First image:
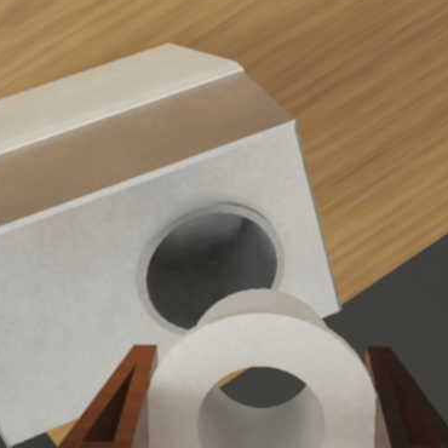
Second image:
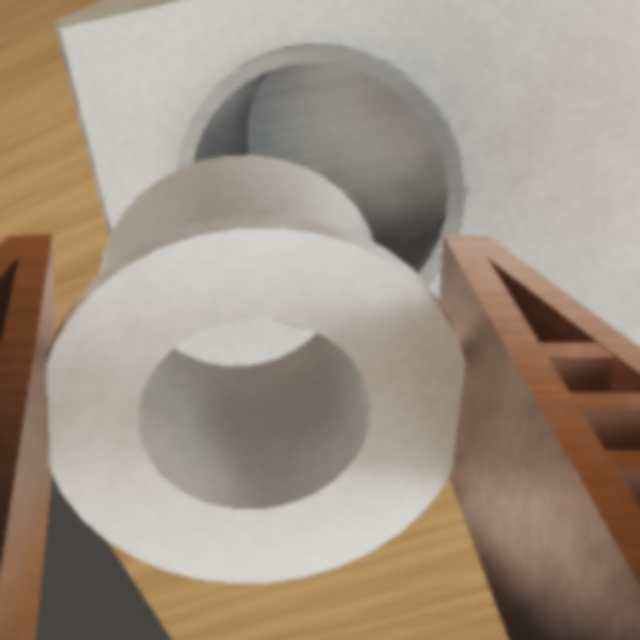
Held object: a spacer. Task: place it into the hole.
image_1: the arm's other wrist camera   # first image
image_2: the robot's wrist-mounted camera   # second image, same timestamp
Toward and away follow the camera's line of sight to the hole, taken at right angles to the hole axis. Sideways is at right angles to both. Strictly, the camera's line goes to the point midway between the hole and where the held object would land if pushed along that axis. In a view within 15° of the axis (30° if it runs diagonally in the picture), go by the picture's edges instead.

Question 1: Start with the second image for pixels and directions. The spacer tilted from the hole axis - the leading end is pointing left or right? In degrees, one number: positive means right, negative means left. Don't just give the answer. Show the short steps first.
Leading end at (238, 280)
20 mm back along its center line: (252, 409)
If it were straight, that would be at (175, 357)
The difference has a component of 74.2 px right
At about 12.46 px/mm, that's 74.2 / 12.46 = 6.0 mm
Its back end leans asin(6.0 / 20) = 17° that way, so its leading end points left
Answer: -17
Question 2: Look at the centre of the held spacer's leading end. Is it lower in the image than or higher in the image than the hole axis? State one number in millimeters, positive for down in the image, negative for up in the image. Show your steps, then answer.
Leading end at (238, 280), hole at (316, 192)
Gap along the axis ≈ 30.0 mm
Pushed straight in, it lands at (307, 197)
Its miss has a component of 5.8 px down in the image
Scale that way ≈ 9.08 px/mm
Offset = 5.8 / 9.08 = 0.6 mm
Answer: 0.6
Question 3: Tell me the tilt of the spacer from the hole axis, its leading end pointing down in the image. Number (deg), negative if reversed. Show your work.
Leading end at (238, 280)
20 mm back along its center line: (252, 409)
If it were straight, that would be at (175, 357)
The difference has a component of 49.6 px down in the image
At about 11.89 px/mm, that's 49.6 / 11.89 = 4.2 mm
Its back end leans asin(4.2 / 20) = 12° that way, so its leading end points up in the image
Answer: -12
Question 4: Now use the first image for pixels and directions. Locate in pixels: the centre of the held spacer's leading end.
(261, 358)
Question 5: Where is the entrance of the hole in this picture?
(213, 273)
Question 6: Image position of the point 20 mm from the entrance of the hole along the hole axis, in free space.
(240, 329)
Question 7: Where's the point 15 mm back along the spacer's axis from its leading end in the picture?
(261, 403)
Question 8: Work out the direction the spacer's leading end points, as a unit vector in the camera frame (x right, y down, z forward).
[0.02, -0.18, 0.98]
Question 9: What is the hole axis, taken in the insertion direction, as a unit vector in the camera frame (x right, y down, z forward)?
[-0.28, -0.36, 0.89]
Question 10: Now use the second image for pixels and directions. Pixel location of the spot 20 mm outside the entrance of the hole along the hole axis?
(273, 244)
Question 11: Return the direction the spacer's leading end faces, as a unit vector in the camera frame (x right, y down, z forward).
[0.00, -0.52, 0.86]
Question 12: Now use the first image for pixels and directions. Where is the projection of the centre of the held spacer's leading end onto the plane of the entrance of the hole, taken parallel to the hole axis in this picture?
(217, 270)
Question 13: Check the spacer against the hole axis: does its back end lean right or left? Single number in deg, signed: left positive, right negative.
12
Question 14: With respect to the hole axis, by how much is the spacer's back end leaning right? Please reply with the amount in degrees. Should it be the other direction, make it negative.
-12
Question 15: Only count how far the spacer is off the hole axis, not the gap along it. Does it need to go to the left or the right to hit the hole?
left
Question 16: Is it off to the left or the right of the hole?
right
